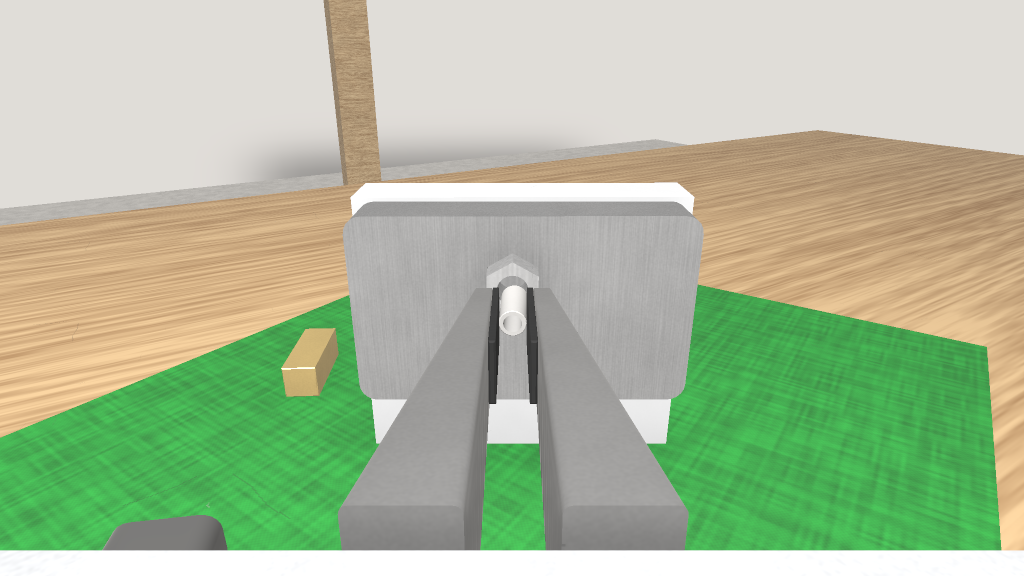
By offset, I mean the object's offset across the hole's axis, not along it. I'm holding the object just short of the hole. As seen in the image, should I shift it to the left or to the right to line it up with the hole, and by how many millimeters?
To the left, 0.6 mm

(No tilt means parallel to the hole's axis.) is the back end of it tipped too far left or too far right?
left

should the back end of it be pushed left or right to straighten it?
right

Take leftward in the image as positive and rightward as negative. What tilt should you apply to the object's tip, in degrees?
2°

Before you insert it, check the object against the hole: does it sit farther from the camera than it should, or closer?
Farther

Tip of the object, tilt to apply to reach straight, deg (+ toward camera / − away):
-2°

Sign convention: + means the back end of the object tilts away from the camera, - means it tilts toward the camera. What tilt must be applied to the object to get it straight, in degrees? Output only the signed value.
-2

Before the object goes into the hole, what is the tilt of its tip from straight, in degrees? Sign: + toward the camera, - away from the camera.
+2°
